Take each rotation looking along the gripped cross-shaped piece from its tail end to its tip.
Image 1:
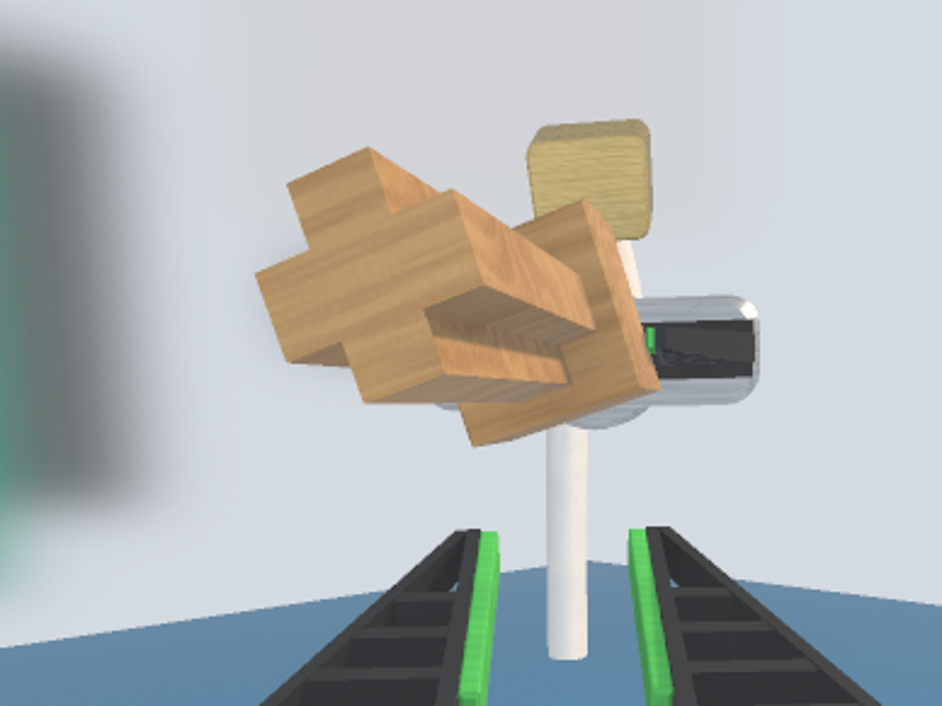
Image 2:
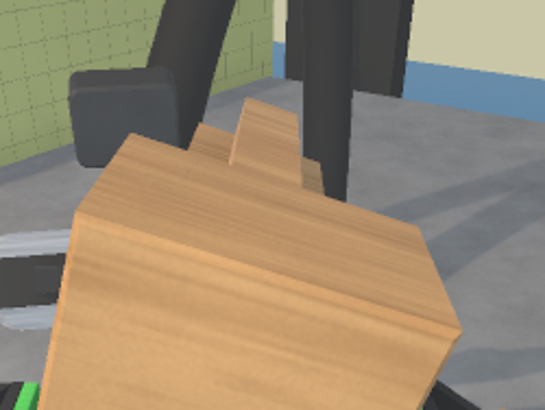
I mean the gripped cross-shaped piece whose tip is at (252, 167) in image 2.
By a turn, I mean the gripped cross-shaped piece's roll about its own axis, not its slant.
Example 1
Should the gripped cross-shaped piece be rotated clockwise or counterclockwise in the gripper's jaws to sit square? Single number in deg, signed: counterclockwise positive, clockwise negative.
17
